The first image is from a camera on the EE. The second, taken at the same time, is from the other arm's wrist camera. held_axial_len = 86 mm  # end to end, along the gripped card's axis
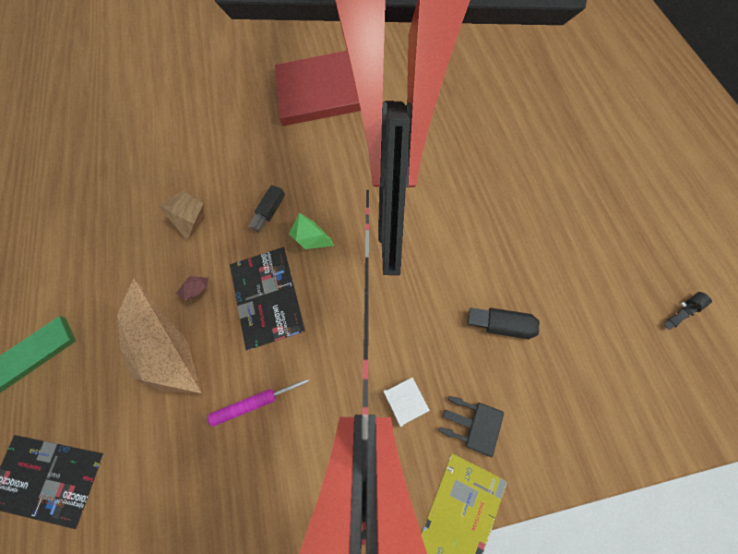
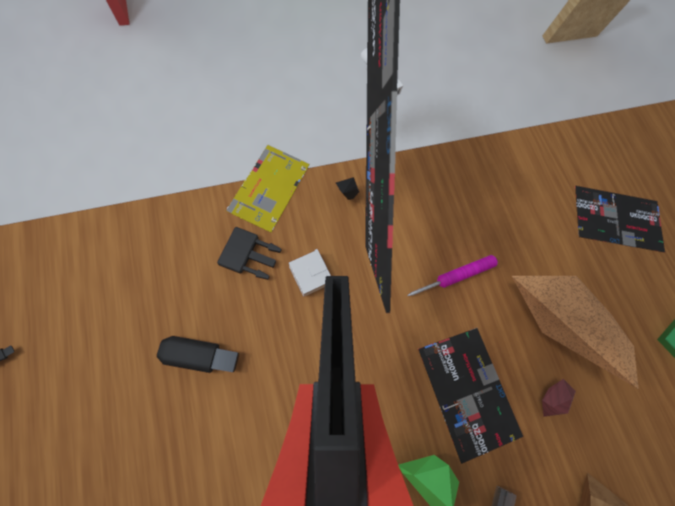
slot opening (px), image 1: [395, 205]
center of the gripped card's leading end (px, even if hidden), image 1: [366, 256]
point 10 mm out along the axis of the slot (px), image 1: [396, 214]
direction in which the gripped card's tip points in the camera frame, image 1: [0.00, -0.60, 0.80]
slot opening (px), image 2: [336, 332]
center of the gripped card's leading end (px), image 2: [374, 271]
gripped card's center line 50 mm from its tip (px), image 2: [377, 69]
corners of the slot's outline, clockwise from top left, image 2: [332, 278], [341, 278], [344, 435], [328, 435]
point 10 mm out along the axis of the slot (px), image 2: [336, 295]
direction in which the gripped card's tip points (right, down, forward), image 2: [0.01, 0.96, 0.26]
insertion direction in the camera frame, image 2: [0.00, 0.92, 0.39]
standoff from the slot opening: 7.4 mm
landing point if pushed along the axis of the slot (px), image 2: [373, 294]
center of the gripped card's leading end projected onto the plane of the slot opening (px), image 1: [367, 247]
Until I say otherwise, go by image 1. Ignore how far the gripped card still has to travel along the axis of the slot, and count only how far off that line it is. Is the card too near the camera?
No
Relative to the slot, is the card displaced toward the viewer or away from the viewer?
Away from the viewer
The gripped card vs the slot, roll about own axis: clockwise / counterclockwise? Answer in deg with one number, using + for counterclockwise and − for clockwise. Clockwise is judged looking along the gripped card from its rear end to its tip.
0
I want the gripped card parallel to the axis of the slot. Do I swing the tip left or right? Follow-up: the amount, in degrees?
0°
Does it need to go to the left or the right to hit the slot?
right
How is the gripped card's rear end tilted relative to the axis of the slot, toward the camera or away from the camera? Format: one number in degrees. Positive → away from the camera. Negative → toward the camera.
8
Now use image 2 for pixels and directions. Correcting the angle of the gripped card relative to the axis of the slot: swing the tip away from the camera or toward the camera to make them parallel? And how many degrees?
away, 8°
